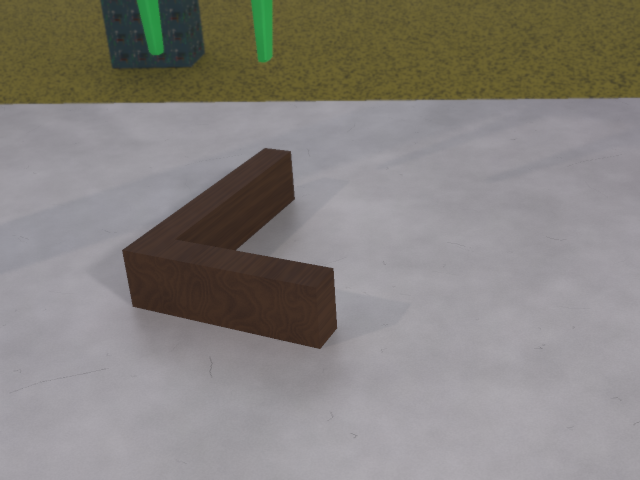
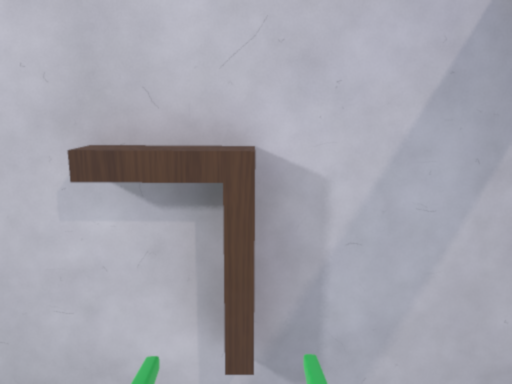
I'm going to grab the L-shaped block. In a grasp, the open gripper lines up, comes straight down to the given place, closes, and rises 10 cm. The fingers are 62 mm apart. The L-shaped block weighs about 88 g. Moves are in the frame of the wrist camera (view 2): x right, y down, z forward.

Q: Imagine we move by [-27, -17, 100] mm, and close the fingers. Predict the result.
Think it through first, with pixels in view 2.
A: Open fingertips: [155, 274] and [246, 273]
Their height above the table: 8 mm
Way in: a finger hits the L-shaped block at [245, 293].
Answer: A finger hits the L-shaped block on the way in.

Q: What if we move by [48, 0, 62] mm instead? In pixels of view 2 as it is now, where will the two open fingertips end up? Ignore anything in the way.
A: [267, 316] and [372, 315]

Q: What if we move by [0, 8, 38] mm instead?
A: [177, 345] and [294, 343]

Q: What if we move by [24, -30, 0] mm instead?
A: [215, 293] and [359, 291]

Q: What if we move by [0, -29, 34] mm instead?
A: [175, 277] and [295, 276]

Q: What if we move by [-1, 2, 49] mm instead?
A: [178, 327] and [290, 325]

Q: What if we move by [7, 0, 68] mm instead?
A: [198, 313] and [301, 312]

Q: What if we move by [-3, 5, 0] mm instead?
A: [151, 373] and [296, 372]

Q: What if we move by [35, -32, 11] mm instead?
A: [241, 282] and [376, 280]
